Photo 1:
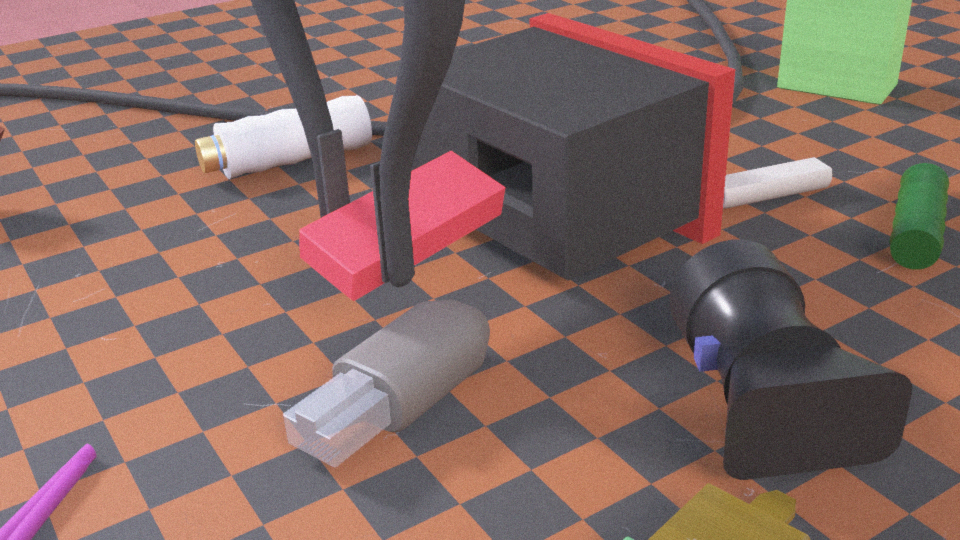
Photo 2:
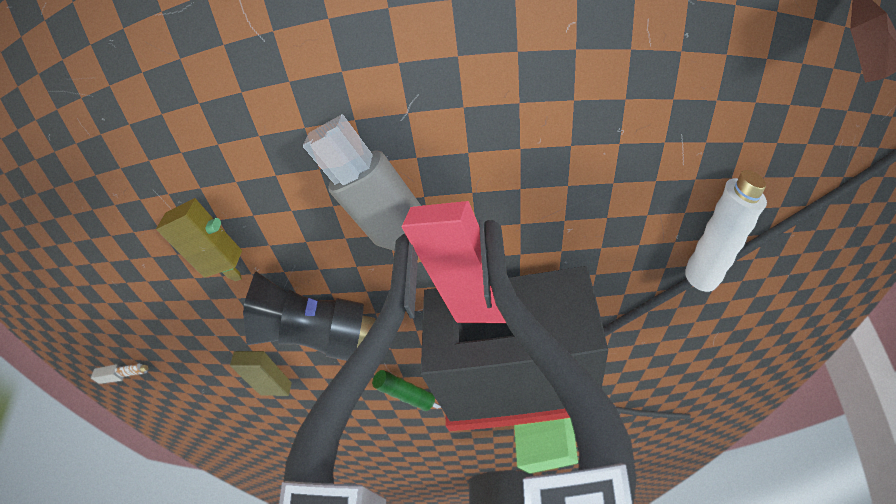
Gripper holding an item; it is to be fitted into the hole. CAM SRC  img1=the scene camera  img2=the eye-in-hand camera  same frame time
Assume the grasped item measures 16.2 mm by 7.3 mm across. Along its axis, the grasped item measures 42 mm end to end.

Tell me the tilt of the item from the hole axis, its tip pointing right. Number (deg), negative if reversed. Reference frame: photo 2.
+7
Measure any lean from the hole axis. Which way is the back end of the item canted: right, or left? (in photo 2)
It's canted left.
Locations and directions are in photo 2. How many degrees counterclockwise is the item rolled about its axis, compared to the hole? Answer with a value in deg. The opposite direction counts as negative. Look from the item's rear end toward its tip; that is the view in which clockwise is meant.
-15
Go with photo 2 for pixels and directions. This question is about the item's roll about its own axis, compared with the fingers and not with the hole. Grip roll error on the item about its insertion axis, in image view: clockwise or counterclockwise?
clockwise
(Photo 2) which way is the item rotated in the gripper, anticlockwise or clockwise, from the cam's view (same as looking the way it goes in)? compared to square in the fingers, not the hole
clockwise
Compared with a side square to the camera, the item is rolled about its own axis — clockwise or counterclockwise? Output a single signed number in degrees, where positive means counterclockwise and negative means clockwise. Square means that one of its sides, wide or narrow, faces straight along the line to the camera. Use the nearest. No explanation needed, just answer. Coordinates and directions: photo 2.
-33
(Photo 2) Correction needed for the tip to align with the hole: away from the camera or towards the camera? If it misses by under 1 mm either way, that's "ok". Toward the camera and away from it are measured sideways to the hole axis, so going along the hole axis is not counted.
ok
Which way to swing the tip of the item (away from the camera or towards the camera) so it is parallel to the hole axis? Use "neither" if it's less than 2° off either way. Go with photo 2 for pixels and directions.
Away
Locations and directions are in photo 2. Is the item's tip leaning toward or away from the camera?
It's leaning toward the camera.
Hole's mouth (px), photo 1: (499, 174)
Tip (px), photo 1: (477, 181)
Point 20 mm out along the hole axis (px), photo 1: (426, 203)
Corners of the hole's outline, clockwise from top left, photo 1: (471, 141), (527, 167), (528, 209), (473, 181)
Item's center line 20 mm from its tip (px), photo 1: (409, 219)
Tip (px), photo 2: (483, 313)
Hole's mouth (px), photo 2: (486, 323)
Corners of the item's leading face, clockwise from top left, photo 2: (462, 304), (510, 303), (506, 323), (456, 322)
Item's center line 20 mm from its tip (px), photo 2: (463, 271)
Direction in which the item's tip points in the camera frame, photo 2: [0.34, 0.68, 0.65]
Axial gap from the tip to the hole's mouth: 6.4 mm
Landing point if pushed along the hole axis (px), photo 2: (486, 324)
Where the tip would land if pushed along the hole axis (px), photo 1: (499, 173)
